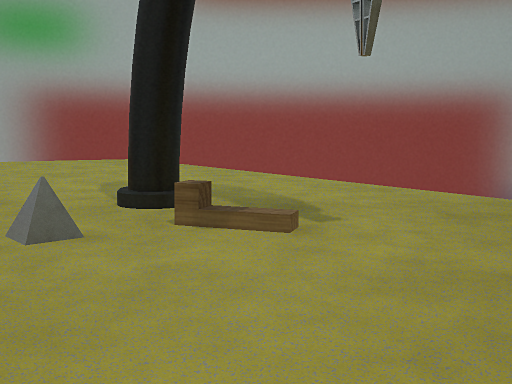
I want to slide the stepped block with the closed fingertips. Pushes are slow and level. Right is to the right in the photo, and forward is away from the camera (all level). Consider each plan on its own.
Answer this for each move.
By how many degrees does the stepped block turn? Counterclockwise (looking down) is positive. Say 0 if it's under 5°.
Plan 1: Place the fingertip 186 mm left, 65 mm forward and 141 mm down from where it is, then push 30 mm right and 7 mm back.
0
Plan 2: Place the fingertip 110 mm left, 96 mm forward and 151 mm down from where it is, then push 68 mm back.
-39
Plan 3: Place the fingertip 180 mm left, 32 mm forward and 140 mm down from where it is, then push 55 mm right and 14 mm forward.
-12
